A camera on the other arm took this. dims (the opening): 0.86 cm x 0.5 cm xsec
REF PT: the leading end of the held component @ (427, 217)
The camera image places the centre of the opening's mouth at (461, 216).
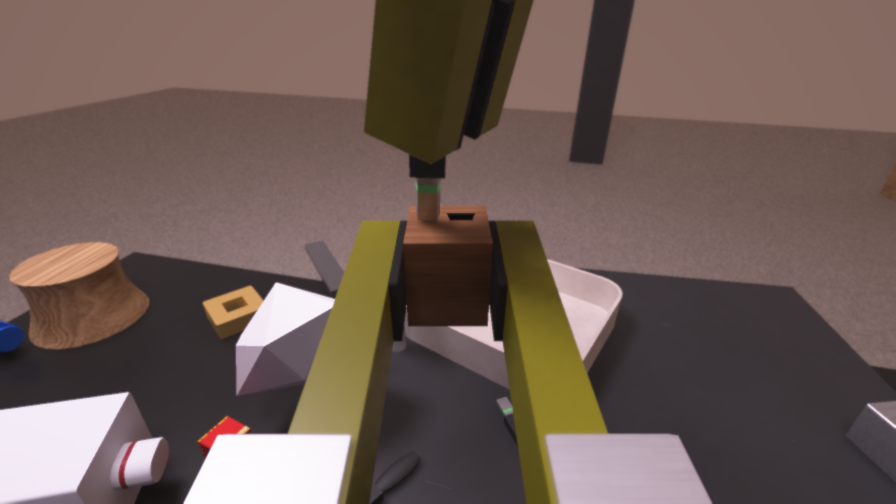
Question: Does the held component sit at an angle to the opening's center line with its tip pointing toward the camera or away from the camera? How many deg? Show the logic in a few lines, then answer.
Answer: If it were straight, the held component would be seen about 65° from end-on
It's seen about 62° from end-on
Its tail end leans 65 - 62 = 3° toward the camera, so its tip points away from the camera
Final answer: Away, 3°
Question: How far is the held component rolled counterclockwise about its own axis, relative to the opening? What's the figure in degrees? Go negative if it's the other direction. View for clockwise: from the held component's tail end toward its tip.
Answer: -1
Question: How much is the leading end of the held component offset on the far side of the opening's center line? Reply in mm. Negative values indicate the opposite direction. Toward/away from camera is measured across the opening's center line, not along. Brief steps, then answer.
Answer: Tip at (427, 217), opening at (461, 216)
Gap along the axis ≈ 1.3 mm
Pushed straight in, it lands at (427, 221)
Its miss has a component of 4.4 px toward the camera
Scale that way ≈ 1.35 px/mm
Offset = 4.4 / 1.35 = 3.3 mm
Final answer: -3.3
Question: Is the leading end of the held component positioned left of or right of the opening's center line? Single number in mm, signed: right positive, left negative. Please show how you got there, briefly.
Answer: Tip at (427, 217), opening at (461, 216)
Gap along the axis ≈ 1.3 mm
Pushed straight in, it lands at (427, 221)
Its miss has a component of 33.4 px left
Scale that way ≈ 3.19 px/mm
Offset = 33.4 / 3.19 = 10.5 mm
Final answer: -10.5
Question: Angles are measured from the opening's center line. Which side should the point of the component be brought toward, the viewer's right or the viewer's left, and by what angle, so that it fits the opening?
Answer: The viewer's right, 2°
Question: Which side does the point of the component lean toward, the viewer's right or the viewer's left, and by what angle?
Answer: The viewer's left, 2°
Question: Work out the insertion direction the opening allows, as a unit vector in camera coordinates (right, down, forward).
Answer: [0.00, 0.87, 0.49]
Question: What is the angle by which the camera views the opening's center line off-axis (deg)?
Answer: 65°
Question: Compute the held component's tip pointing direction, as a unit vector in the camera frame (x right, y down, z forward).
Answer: [-0.03, 0.84, 0.54]
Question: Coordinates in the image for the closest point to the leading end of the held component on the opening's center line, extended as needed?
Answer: (461, 212)
